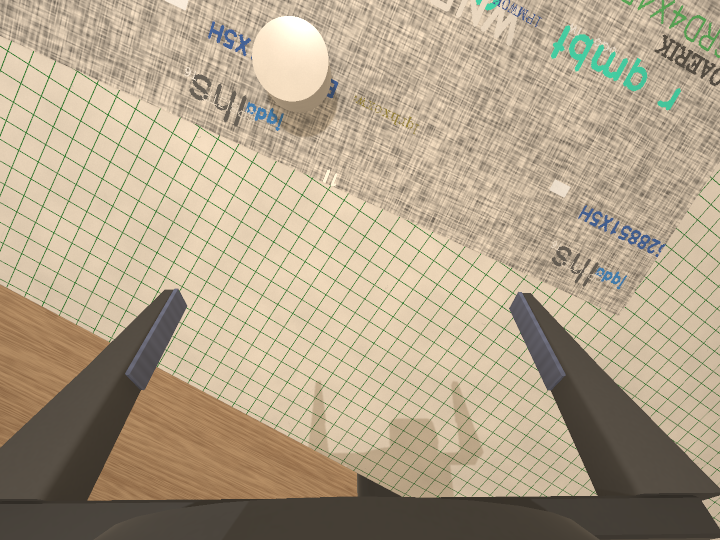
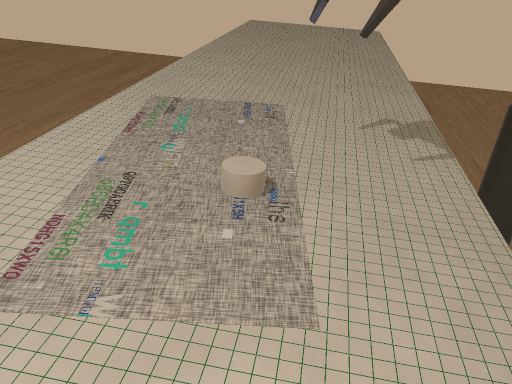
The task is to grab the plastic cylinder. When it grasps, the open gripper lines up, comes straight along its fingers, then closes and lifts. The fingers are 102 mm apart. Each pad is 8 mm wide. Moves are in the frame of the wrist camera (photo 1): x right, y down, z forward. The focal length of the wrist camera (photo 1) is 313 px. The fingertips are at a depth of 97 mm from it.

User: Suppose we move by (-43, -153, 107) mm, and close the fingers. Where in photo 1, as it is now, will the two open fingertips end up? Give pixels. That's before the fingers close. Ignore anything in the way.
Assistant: (210, 45) and (368, 50)

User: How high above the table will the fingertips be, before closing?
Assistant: 23 mm

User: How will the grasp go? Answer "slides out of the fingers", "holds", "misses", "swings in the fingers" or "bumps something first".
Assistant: holds
